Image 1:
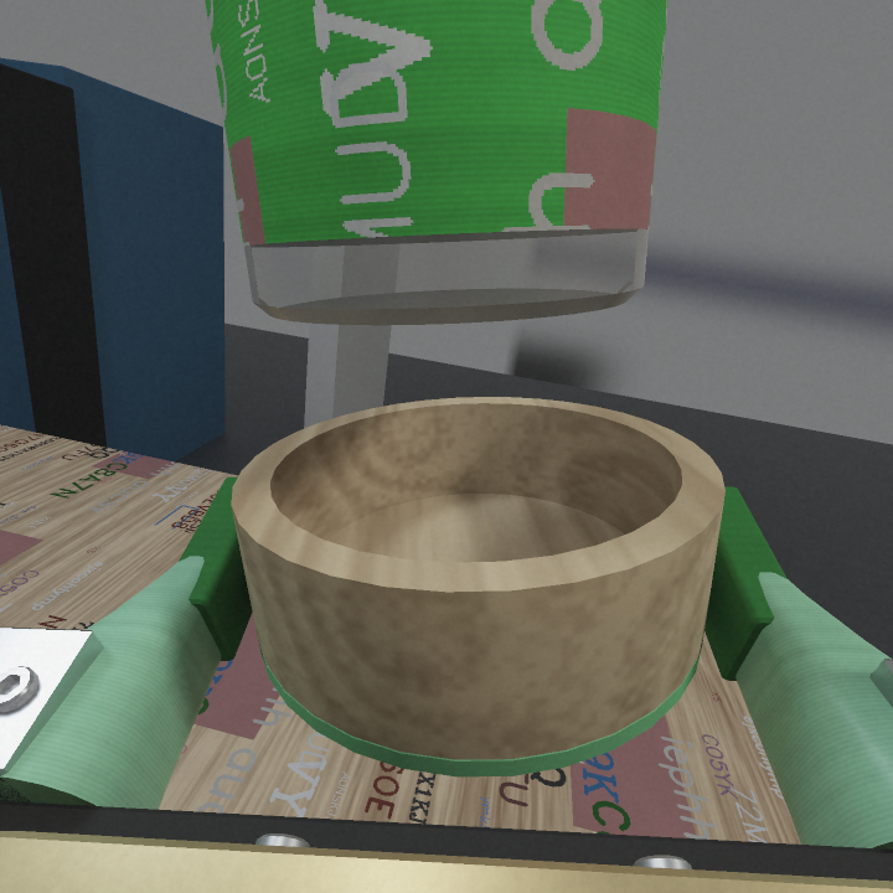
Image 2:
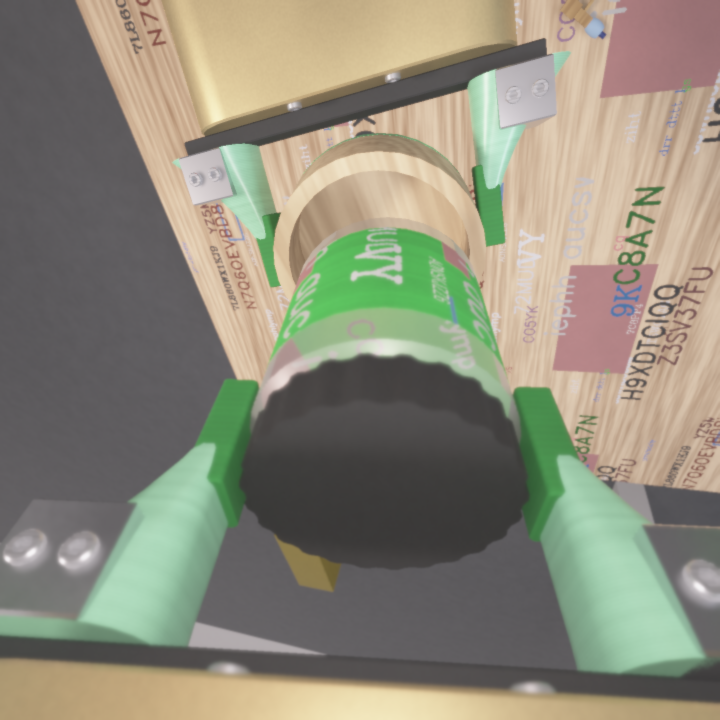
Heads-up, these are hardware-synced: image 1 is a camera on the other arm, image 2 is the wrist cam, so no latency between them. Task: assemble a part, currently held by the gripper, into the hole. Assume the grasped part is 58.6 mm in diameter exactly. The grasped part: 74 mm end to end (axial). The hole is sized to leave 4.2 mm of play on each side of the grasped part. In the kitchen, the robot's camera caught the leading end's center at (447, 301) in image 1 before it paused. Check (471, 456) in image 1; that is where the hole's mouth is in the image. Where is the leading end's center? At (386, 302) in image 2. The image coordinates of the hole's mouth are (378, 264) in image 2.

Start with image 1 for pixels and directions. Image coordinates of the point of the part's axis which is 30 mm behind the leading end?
(439, 80)

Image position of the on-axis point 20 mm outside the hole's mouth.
(468, 339)

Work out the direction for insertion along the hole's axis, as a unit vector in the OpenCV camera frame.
[0.04, 0.94, 0.34]

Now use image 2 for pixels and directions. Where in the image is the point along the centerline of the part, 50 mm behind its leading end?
(383, 413)

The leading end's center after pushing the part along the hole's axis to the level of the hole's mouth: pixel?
(387, 266)

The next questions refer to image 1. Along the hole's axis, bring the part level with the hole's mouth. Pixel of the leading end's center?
(453, 453)

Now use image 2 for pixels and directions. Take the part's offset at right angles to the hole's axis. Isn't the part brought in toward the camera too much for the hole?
No

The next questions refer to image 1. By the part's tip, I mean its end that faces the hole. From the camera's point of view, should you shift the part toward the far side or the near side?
The near side

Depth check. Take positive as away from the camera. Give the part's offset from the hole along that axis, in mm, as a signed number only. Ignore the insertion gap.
+1.6

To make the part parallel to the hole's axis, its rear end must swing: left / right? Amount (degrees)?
left, 0.2°
